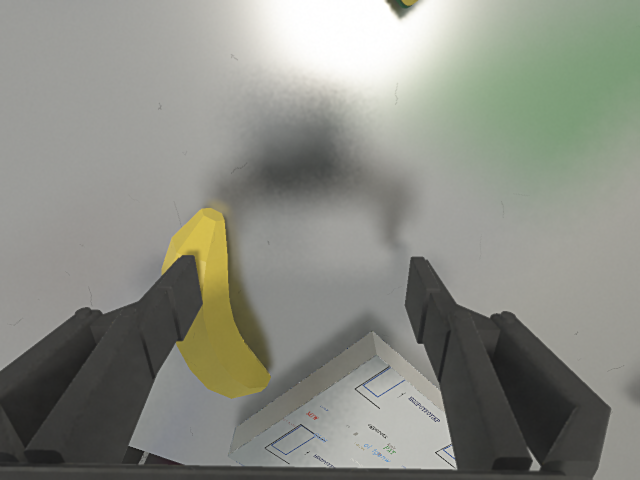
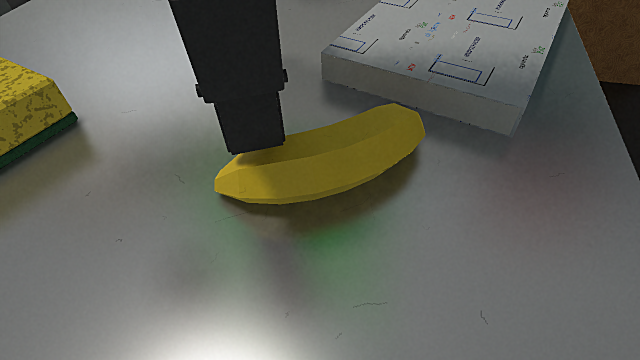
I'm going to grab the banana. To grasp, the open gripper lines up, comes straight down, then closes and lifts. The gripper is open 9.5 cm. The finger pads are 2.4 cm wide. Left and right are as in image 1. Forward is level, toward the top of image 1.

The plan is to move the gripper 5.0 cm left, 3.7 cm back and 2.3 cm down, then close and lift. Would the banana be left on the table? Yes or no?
No
